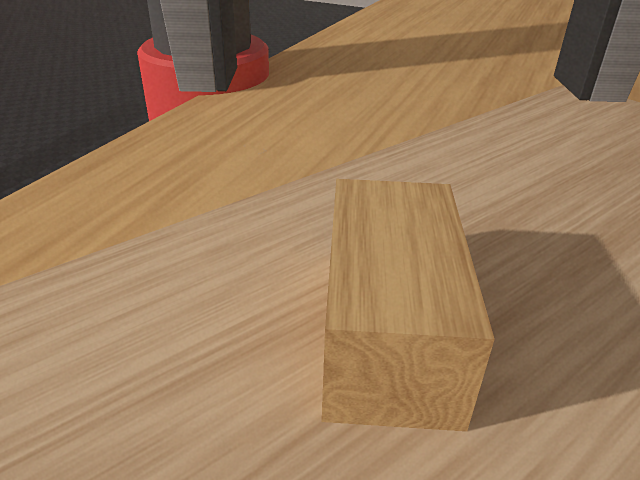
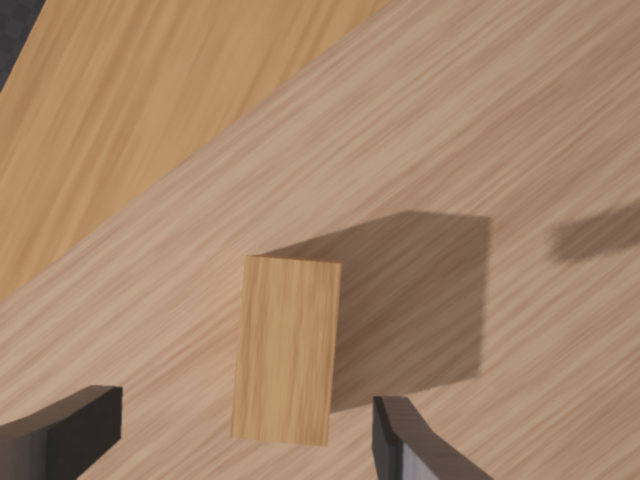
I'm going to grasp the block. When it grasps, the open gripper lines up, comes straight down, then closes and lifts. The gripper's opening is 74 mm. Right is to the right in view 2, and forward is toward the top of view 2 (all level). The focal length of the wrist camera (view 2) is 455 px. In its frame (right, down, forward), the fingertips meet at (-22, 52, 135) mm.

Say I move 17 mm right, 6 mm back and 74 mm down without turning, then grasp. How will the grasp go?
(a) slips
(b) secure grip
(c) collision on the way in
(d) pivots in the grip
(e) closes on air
b

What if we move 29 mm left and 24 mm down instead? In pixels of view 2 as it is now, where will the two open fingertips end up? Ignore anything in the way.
(72, 386) and (282, 394)

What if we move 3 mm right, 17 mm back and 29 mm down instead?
(167, 430) and (373, 438)

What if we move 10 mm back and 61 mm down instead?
(187, 385) and (359, 391)
